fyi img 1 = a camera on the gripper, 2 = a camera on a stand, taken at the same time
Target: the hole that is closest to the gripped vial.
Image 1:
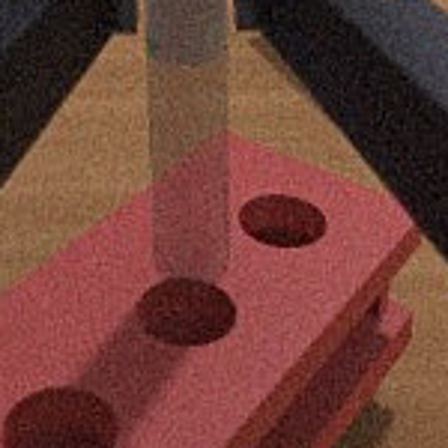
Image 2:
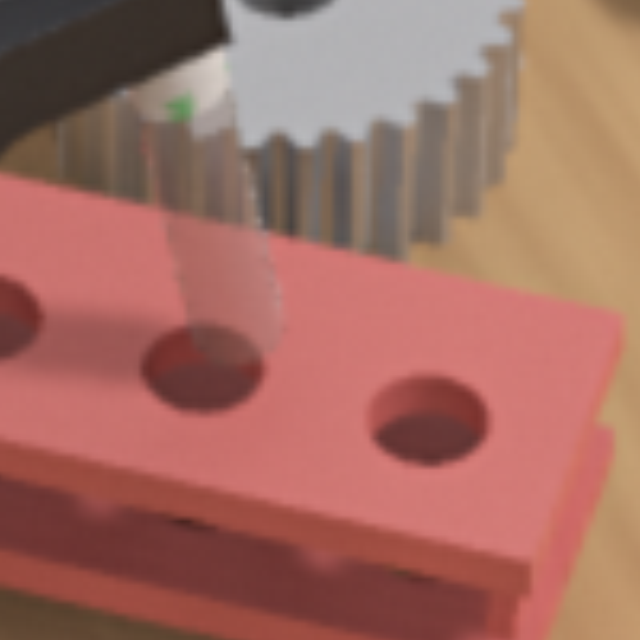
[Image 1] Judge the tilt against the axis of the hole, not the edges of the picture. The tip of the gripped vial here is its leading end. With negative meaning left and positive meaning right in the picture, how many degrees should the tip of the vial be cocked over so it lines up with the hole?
-3°

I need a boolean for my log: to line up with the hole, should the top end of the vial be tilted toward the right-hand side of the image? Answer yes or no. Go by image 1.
yes

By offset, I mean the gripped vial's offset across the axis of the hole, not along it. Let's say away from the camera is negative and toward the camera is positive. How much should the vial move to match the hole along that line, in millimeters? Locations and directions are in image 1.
+3.8 mm

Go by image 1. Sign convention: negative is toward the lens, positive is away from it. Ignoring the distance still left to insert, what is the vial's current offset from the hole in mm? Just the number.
3.8

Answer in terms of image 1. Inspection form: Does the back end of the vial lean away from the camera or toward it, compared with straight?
The back end leans 10° toward the camera.

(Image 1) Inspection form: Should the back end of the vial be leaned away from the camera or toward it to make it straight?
The back end should be leaned 10° away from the camera.

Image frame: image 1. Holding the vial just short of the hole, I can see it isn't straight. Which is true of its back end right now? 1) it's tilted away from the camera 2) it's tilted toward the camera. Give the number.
2
